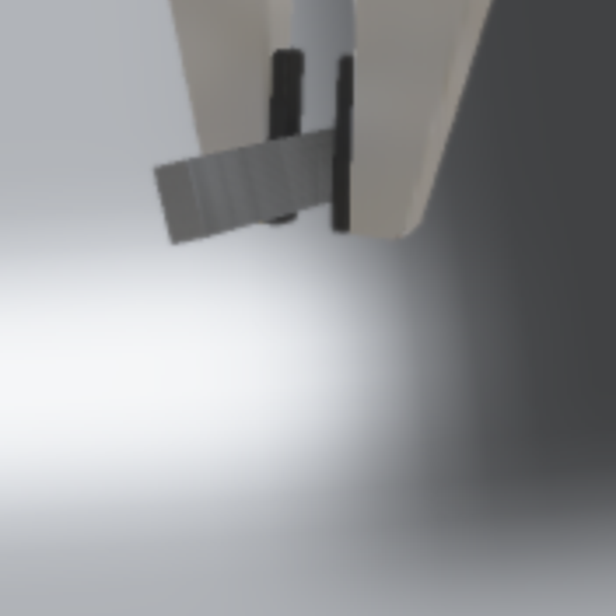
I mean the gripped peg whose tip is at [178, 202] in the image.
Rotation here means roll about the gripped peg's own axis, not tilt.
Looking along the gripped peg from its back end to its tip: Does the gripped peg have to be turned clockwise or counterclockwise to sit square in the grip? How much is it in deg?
18° counterclockwise

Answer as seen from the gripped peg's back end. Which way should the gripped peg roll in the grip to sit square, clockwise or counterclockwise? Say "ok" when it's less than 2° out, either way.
counterclockwise

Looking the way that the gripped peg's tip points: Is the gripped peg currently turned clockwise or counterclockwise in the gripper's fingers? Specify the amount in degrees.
18° clockwise
